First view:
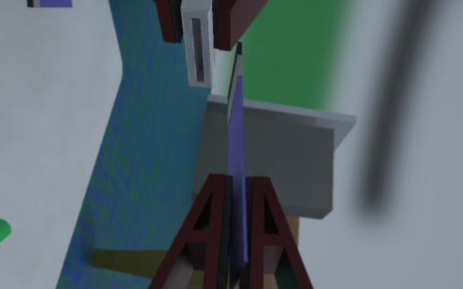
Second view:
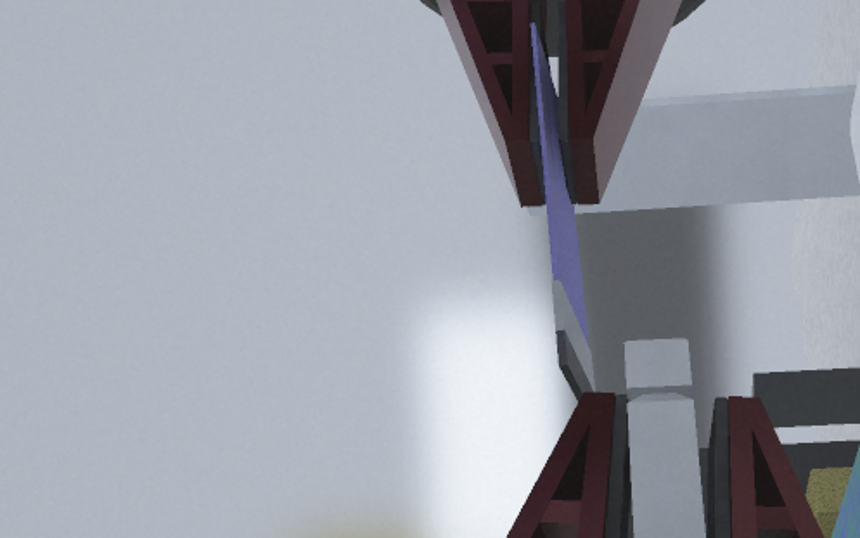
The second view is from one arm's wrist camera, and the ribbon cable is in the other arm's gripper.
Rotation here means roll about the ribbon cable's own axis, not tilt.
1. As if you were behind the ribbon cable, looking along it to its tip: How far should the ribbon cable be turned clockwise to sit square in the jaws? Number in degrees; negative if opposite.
-7
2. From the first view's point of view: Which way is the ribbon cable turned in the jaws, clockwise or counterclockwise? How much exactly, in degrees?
clockwise, 7 degrees
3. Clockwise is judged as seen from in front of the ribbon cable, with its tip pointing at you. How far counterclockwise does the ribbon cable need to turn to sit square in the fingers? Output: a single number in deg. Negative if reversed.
-7
